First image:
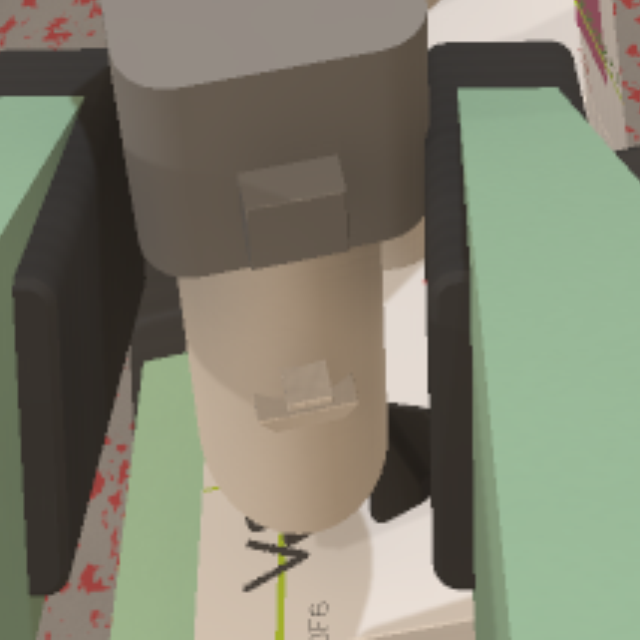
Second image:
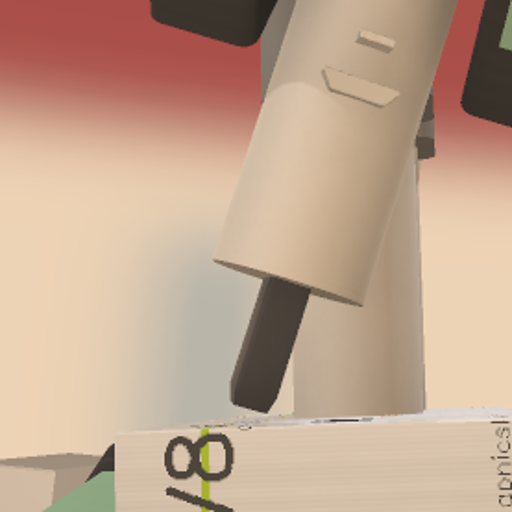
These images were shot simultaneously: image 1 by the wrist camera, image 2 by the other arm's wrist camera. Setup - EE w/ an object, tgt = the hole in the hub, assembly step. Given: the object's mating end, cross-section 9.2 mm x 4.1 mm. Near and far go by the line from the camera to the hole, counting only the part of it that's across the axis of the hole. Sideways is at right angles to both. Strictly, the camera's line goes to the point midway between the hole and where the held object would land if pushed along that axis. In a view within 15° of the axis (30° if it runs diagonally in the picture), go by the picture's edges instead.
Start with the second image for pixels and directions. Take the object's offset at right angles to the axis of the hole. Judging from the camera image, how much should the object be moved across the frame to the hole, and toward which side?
9 mm toward the right

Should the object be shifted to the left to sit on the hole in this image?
No

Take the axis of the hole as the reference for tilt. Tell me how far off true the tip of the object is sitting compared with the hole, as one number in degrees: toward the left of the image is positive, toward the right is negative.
19°

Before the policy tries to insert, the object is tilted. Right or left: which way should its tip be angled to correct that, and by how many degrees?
Right, 19 degrees

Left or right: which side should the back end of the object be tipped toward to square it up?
Left

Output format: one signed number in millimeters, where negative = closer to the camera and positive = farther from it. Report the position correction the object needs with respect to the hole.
2
